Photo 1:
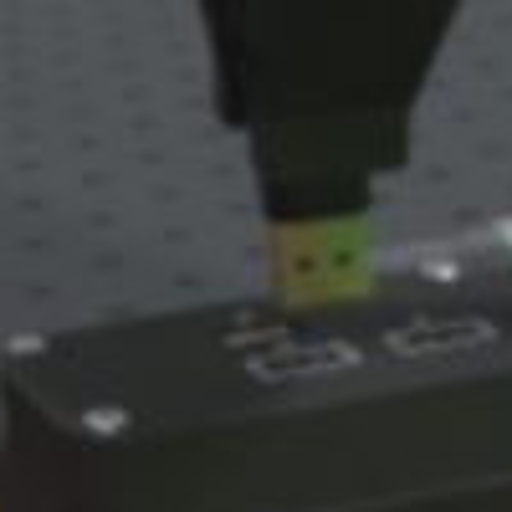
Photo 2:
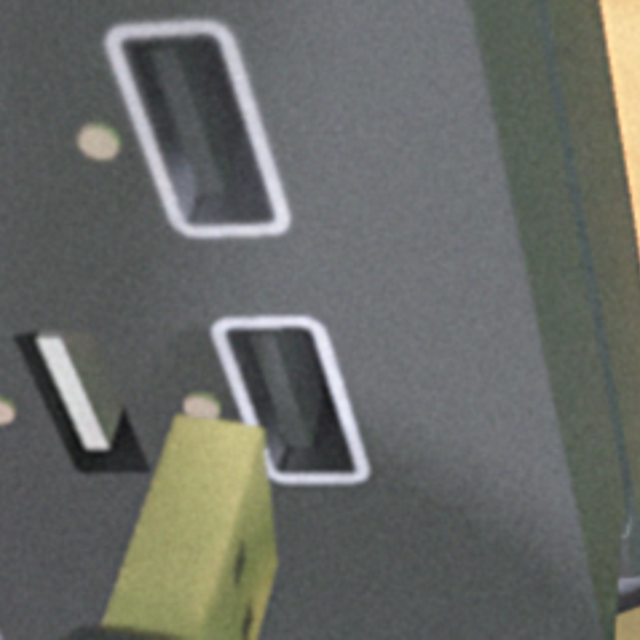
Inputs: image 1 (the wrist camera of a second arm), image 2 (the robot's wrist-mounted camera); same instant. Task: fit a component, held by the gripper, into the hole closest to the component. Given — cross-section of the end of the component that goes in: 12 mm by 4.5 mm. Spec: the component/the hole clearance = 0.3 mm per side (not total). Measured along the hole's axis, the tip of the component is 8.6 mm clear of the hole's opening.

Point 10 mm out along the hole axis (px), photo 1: (300,292)
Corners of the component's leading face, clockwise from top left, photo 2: (175,410), (264,423), (278,562), (197,550)
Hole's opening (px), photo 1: (303,361)
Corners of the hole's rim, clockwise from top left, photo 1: (251,363), (337,347), (355,359), (268,375)
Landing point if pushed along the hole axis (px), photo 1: (323,355)

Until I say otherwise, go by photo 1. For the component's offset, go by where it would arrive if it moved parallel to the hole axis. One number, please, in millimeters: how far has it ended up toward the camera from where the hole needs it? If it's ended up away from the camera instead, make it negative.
-2.2 mm
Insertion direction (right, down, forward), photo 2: [0.13, -0.60, 0.79]
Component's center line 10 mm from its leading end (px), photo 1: (316,226)
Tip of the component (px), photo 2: (229,489)

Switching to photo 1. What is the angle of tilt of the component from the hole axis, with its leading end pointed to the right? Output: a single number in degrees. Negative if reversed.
2

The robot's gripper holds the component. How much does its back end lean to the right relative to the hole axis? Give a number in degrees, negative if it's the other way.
-2
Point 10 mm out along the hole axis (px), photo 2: (254,554)
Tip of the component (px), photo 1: (322,296)
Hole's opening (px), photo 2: (293,402)
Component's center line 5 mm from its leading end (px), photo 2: (202,575)

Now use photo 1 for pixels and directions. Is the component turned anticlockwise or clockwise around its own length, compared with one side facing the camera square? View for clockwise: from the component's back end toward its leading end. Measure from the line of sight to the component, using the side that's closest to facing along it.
Anticlockwise

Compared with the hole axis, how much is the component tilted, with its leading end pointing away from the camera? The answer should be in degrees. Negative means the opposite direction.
-1
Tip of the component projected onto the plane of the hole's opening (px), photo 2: (265,361)

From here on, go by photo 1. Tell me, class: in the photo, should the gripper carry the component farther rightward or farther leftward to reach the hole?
It should carry it farther leftward.

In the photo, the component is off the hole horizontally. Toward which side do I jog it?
The left side

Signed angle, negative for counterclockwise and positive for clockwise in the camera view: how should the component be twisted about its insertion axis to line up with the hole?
-11°

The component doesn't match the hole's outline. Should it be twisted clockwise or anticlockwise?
anticlockwise

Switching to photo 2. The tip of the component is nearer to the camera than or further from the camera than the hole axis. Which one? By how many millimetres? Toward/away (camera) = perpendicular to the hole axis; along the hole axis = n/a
2.8 mm nearer

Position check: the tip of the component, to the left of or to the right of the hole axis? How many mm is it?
2.1 mm left
